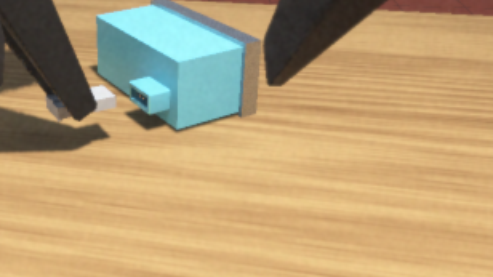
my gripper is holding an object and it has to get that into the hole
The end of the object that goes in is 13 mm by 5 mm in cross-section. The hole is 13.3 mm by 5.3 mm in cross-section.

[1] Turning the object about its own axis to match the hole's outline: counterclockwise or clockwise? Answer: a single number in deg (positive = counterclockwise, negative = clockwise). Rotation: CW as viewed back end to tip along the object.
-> -2

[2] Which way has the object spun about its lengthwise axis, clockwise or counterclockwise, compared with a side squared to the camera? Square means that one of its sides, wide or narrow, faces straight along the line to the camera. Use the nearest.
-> clockwise

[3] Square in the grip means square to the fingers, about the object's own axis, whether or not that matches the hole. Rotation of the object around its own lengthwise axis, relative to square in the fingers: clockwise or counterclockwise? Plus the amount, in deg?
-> clockwise, 5°

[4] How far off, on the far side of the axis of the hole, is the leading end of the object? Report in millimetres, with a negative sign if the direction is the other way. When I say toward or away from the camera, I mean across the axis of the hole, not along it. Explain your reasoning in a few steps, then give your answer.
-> Tip at x=109, y=96, hole at x=138, y=97
Gap along the axis ≈ 15.1 mm
Pushed straight in, it lands at x=141, y=88
Its miss has a component of 4.8 px toward the camera
Scale that way ≈ 1.1 px/mm
Offset = 4.8 / 1.1 = 4.4 mm
So: -4.4

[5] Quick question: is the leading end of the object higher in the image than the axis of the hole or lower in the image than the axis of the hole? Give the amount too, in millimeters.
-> higher, 3.7 mm

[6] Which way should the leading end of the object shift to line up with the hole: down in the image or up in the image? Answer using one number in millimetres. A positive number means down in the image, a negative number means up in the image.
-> +3.7

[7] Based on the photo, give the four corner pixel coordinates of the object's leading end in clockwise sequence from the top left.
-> x=103, y=85, x=116, y=95, x=116, y=107, x=103, y=96

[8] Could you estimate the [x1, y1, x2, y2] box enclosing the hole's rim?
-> [131, 86, 147, 109]

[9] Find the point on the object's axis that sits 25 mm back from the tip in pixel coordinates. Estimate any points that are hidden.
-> x=52, y=108

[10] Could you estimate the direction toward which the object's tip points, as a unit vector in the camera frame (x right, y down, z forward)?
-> [0.91, -0.19, 0.37]

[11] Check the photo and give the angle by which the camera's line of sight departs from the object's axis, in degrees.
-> 69°

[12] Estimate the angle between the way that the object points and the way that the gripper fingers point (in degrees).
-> 65°

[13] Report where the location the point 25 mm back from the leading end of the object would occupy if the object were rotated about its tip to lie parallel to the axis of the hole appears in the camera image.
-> x=54, y=109

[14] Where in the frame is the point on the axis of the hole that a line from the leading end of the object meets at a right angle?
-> x=107, y=105
